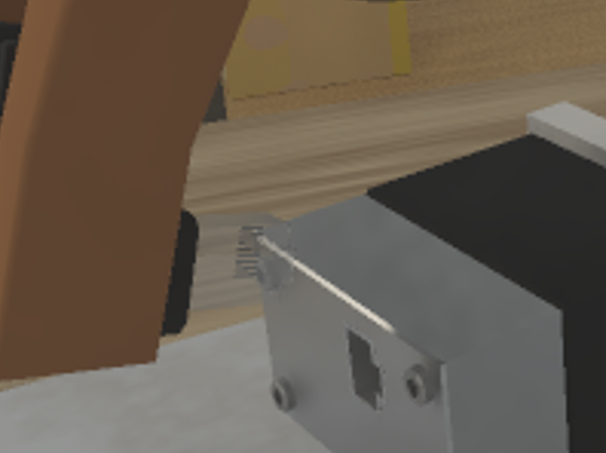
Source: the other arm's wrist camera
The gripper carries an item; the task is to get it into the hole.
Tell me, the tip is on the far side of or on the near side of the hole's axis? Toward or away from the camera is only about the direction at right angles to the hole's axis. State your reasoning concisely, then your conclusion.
Tip at (275, 256), hole at (362, 368)
Gap along the axis ≈ 10.1 mm
Pushed straight in, it lands at (339, 234)
Its miss has a component of 26.2 px to the near side
Scale that way ≈ 2.74 px/mm
Offset = 26.2 / 2.74 = 9.6 mm
=> near side

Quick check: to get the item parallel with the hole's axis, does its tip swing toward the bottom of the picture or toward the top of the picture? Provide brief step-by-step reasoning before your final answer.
Tip at (275, 256)
10 mm back along its center line: (207, 261)
If it were straight, that would be at (206, 281)
The difference has a component of 17.7 px toward the top of the picture
At about 7.17 px/mm, that's 17.7 / 7.17 = 2.5 mm
Its rear end leans asin(2.5 / 10) = 14° that way, so its tip points toward the bottom of the picture
=> up

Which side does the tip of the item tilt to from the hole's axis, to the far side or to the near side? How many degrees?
10° to the far side

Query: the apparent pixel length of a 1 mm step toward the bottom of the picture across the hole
6.5
